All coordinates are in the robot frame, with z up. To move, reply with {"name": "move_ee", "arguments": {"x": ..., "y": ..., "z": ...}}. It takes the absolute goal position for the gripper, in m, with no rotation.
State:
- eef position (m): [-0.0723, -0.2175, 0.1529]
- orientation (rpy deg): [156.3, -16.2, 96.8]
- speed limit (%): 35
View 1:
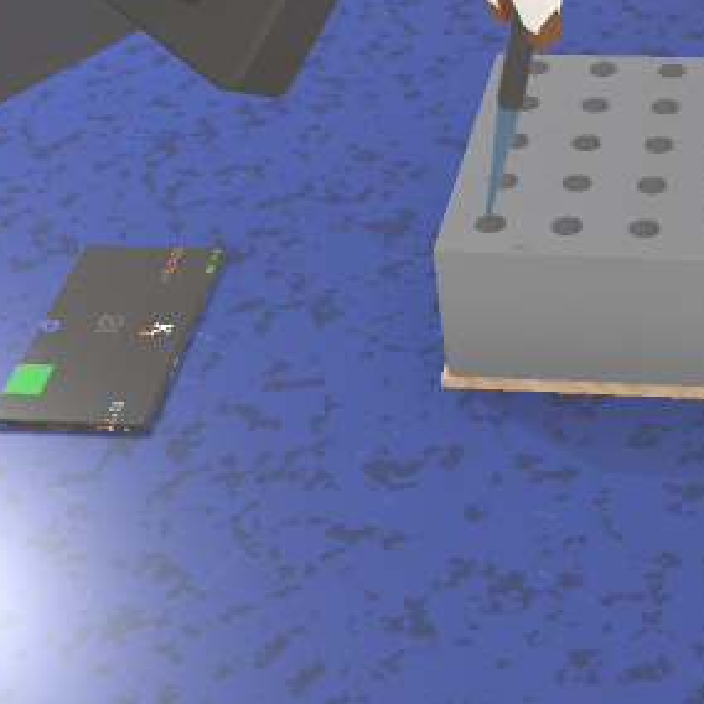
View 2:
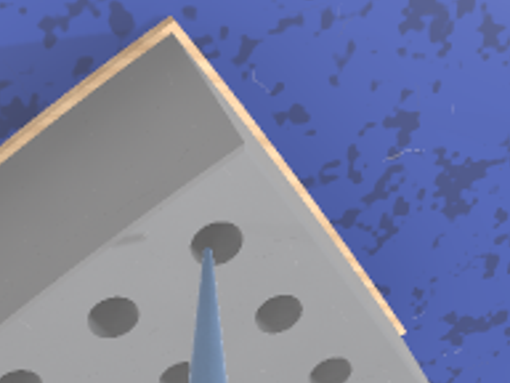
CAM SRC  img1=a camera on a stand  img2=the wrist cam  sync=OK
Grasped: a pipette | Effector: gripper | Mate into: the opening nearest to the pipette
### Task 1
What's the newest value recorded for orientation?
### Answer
[156.3, -16.2, 96.8]
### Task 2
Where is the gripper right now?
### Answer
[-0.0723, -0.2175, 0.1529]
